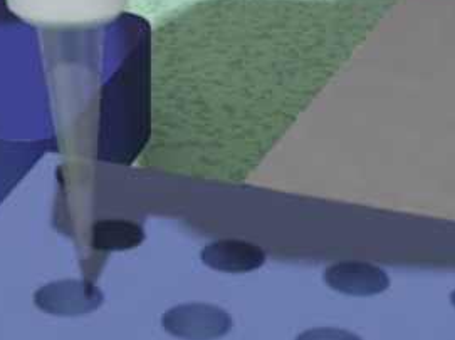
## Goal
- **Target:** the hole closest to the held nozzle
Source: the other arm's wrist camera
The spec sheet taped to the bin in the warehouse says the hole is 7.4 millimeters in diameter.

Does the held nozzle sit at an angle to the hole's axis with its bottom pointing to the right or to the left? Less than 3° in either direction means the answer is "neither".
neither
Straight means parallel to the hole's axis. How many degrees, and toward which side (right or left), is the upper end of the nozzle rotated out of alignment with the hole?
1.6° to the left
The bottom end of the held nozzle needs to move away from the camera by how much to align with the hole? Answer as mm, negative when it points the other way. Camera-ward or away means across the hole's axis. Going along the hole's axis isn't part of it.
0.0
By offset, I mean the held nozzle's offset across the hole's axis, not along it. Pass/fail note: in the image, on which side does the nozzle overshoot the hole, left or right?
Right
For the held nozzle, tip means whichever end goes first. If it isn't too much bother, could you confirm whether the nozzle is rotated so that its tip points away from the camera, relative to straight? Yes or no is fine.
No
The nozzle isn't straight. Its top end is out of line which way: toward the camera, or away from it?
away
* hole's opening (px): [68, 297]
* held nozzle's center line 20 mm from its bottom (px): [72, 64]
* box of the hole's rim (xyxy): [33, 279, 103, 316]
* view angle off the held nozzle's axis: 62.1°
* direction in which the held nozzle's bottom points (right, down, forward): [-0.02, 0.80, 0.60]
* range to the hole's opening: 13.7 cm
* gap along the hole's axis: 5.0 mm
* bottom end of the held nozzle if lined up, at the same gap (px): [67, 256]
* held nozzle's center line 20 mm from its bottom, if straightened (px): [78, 67]
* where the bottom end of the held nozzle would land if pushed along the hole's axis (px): [86, 297]
